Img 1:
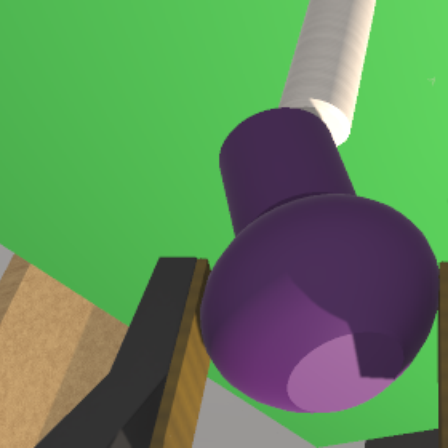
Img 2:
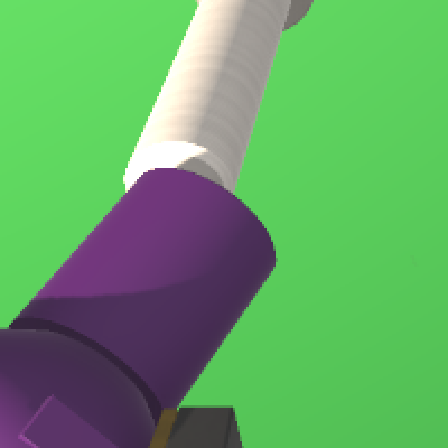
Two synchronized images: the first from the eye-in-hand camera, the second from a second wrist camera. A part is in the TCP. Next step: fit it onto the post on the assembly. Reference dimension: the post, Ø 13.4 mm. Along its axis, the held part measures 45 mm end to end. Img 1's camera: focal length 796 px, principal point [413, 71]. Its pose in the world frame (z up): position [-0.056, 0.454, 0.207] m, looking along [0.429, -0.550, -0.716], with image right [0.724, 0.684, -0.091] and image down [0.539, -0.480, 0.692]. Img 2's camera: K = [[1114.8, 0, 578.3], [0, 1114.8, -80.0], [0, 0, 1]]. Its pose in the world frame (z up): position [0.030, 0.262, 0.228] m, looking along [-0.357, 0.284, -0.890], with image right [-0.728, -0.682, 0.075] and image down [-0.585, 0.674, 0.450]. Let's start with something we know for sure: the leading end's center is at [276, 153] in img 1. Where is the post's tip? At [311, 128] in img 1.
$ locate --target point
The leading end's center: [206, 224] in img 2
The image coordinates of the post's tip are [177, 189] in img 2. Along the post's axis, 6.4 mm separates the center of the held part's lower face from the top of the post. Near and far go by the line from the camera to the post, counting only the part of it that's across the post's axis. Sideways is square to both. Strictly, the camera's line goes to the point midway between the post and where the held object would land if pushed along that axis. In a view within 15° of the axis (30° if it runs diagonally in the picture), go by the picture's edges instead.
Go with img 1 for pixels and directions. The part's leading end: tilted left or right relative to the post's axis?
left
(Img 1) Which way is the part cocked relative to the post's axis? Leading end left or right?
left
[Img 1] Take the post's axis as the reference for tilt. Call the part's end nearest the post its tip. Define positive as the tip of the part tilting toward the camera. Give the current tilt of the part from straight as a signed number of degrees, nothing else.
-16
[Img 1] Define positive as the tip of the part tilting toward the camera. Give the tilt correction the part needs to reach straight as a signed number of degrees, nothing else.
16
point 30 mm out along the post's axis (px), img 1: [275, 277]
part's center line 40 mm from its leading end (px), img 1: [336, 340]
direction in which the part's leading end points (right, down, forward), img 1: [-0.33, -0.54, 0.78]
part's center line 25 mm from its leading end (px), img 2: [63, 407]
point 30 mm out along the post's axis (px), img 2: [105, 385]
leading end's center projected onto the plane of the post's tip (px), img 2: [217, 189]
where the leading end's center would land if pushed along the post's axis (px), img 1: [284, 125]
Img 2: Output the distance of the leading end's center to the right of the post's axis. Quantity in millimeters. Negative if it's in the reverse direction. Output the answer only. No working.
+5
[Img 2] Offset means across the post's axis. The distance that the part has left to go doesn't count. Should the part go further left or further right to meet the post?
left
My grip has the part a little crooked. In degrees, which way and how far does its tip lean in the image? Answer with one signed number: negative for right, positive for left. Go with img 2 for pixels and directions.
-19°
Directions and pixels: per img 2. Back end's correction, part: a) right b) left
a
